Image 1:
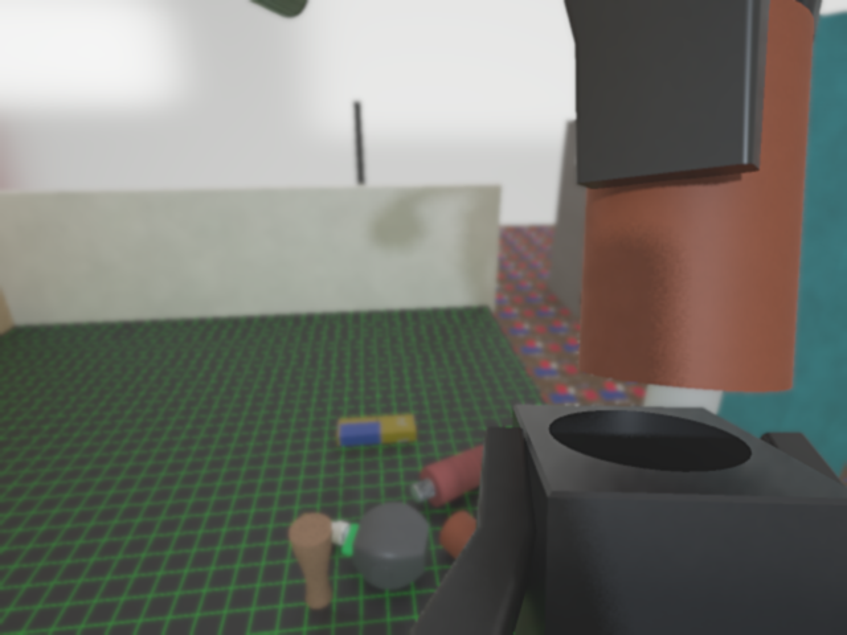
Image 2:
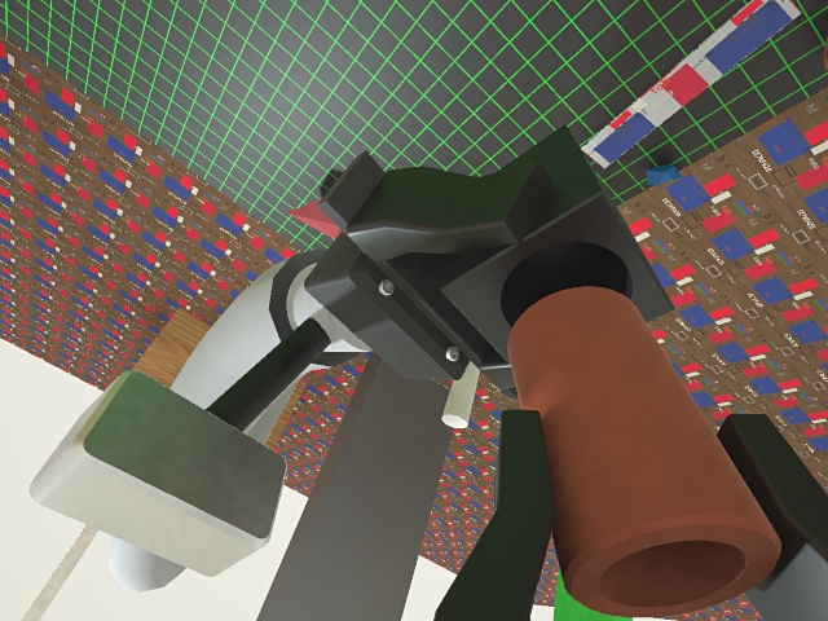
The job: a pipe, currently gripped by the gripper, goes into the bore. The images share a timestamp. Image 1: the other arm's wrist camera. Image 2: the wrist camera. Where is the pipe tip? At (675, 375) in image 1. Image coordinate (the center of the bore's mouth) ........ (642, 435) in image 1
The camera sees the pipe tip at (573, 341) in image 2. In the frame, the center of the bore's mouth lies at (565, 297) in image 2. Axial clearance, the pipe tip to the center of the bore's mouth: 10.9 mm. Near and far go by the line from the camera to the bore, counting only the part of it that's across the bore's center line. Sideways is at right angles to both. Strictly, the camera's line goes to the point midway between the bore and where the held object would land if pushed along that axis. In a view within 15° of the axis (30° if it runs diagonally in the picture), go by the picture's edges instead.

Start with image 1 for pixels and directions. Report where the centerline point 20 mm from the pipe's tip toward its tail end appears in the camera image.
(682, 252)
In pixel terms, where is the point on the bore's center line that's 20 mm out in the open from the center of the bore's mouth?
(647, 318)
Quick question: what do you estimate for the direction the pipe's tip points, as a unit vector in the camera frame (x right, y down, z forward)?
[-0.04, 1.00, 0.03]
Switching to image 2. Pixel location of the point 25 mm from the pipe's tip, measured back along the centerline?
(609, 426)
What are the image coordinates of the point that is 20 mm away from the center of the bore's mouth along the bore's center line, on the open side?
(581, 354)
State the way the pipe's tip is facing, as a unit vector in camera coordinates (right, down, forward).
[-0.02, -0.61, 0.79]
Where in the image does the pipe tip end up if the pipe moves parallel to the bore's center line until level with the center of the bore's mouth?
(565, 312)
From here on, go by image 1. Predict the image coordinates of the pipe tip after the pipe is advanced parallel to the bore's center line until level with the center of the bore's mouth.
(672, 439)
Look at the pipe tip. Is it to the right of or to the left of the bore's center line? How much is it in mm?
Right, 5 mm
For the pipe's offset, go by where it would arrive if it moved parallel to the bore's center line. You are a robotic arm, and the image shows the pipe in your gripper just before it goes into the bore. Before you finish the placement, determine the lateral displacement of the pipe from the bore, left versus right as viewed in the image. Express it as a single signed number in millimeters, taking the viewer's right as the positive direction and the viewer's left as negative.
+5 mm
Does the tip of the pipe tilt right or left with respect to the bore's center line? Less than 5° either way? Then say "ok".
ok
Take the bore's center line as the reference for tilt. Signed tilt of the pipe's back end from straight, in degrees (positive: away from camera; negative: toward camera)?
+4.6°
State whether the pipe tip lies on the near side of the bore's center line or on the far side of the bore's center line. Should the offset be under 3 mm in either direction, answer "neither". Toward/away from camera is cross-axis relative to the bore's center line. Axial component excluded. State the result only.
neither
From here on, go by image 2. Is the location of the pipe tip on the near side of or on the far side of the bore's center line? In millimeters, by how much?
Far side, 5 mm
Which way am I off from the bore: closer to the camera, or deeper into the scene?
Deeper into the scene.
